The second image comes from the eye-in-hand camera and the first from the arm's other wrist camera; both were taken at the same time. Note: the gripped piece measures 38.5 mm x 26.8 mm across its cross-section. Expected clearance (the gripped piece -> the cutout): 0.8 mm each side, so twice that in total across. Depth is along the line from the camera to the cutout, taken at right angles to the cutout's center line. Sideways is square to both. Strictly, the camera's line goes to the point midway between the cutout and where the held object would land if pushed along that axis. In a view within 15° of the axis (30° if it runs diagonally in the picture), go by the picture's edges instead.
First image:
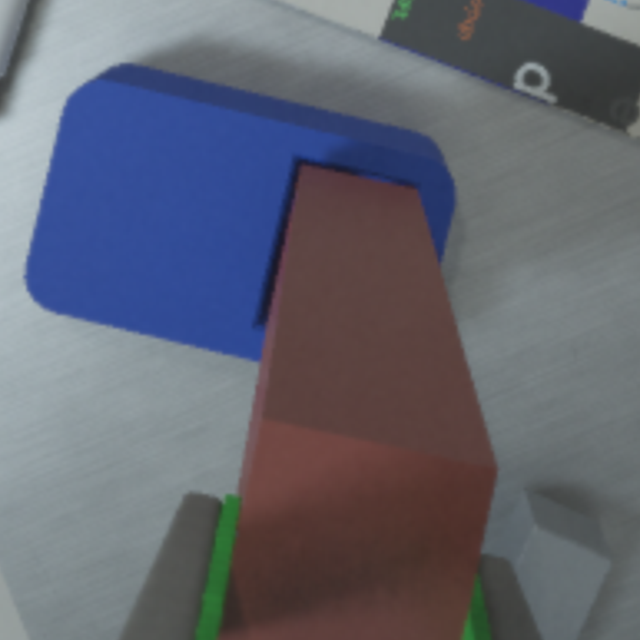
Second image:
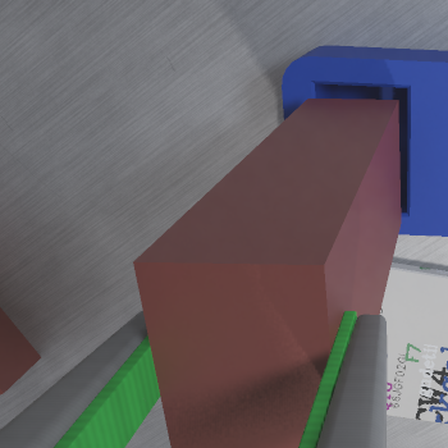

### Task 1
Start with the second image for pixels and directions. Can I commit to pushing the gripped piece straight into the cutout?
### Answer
No. Shift the gripped piece 2 mm closer to the camera. Then push it straight in.
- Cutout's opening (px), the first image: (336, 256)
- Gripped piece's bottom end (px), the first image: (341, 260)
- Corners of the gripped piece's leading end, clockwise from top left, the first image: (301, 164), (417, 189), (381, 356), (265, 331)
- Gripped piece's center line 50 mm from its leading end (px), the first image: (342, 347)
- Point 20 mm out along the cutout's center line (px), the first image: (335, 285)
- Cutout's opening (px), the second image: (362, 151)
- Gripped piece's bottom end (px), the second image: (356, 162)
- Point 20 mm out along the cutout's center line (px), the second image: (353, 168)
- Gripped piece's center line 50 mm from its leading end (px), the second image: (329, 216)
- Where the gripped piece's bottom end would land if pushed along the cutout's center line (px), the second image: (359, 156)
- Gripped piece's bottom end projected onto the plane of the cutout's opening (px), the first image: (341, 250)
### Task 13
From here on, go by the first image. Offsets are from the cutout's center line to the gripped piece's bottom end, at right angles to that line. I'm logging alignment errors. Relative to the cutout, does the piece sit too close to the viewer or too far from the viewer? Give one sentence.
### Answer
It sits too close to the viewer.
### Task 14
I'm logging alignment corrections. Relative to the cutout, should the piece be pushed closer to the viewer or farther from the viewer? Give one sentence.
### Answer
It should be pushed farther from the viewer.
